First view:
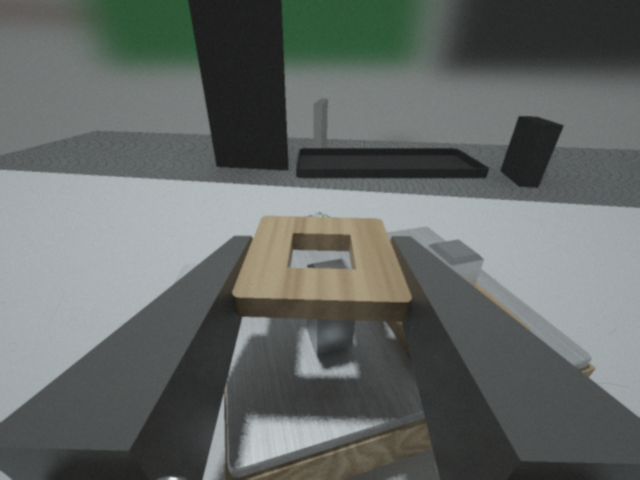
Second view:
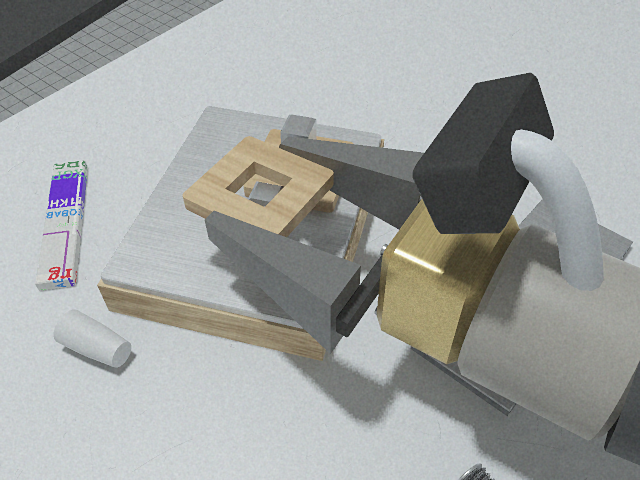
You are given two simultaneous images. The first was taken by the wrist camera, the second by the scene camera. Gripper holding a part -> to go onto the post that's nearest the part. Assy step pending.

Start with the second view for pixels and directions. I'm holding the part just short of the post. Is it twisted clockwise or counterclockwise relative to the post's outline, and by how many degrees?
Clockwise, 17 degrees.

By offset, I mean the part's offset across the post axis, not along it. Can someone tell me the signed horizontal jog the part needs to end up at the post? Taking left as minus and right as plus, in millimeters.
+3 mm

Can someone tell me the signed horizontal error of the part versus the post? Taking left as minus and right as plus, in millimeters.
-3 mm

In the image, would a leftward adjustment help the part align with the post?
No

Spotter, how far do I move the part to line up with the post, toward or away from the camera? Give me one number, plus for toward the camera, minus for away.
-3 mm

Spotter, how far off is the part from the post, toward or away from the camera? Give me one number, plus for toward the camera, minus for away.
+3 mm

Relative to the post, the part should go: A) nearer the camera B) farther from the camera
B
